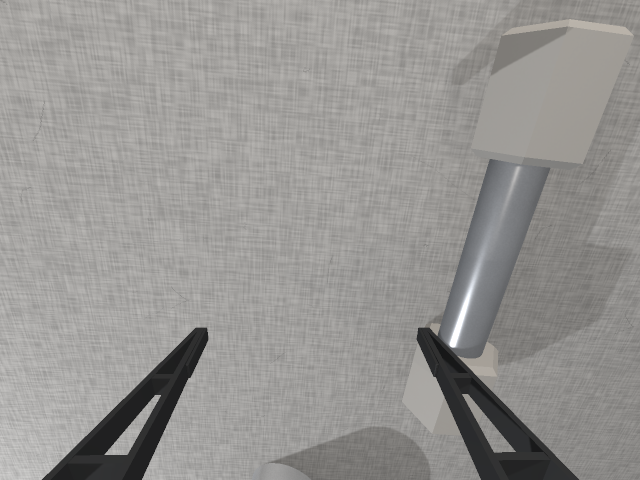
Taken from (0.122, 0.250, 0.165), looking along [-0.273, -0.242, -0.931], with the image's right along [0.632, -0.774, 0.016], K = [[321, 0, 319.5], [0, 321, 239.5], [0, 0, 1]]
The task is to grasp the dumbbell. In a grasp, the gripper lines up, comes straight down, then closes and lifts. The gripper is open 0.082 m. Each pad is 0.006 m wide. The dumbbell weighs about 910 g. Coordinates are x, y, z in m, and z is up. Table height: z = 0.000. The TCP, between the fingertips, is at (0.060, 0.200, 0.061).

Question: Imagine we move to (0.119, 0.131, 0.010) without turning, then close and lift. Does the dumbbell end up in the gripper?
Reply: Yes

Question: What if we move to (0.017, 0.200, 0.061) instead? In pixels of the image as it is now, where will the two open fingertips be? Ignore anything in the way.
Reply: (154, 397) and (346, 396)

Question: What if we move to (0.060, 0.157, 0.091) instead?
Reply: (290, 456) and (532, 455)
